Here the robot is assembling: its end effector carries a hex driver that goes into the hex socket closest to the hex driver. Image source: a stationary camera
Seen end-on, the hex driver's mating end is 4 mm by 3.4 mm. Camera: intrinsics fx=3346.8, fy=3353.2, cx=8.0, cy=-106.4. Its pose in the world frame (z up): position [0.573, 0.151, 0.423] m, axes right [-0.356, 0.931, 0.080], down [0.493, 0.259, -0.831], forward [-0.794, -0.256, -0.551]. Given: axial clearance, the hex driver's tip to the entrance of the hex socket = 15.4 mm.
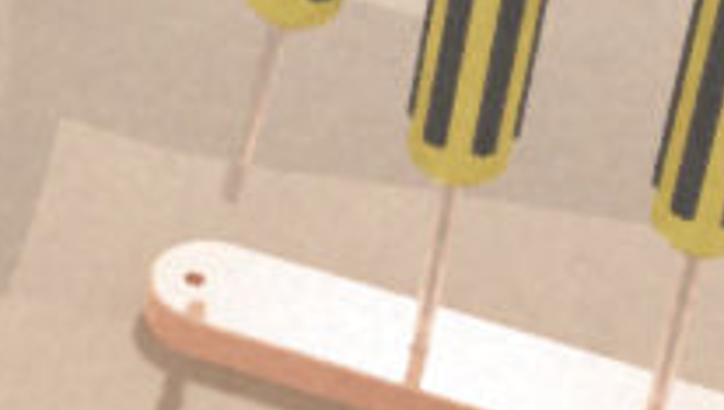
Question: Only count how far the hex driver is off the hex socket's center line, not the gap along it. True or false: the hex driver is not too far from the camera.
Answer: False
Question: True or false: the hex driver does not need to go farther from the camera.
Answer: True
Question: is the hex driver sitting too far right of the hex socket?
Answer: yes
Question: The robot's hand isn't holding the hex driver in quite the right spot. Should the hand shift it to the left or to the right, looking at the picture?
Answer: It should shift it to the left.
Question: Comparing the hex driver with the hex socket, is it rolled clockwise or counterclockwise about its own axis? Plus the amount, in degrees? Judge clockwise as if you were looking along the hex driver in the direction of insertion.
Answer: Unclear from this view: probably between 25° clockwise and 37° counterclockwise. A closer look or another angle would help.
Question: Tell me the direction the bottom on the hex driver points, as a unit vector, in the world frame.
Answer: [-0.04, -0.12, -0.99]
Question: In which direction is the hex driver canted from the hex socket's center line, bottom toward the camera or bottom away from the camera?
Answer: away
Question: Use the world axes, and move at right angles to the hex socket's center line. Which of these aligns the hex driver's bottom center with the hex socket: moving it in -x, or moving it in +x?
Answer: +x
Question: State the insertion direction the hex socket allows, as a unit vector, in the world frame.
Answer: [0.00, 0.00, -1.00]
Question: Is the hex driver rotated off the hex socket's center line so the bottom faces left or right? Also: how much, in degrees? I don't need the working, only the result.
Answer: 6° left
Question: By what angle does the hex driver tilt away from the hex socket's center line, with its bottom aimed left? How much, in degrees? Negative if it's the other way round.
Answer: 6
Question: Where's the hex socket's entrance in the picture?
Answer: (194, 279)
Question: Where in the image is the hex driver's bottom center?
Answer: (228, 197)
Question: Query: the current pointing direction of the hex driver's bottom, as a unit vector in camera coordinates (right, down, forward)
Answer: [-0.18, 0.77, 0.61]
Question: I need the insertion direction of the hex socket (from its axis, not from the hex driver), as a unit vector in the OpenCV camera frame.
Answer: [-0.08, 0.83, 0.55]
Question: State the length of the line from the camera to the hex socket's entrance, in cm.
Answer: 65.0 cm
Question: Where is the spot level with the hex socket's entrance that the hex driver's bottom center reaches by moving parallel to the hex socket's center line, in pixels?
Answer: (219, 259)
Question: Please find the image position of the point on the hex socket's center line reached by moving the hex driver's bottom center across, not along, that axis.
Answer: (203, 216)
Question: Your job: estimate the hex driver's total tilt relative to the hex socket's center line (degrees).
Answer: 7
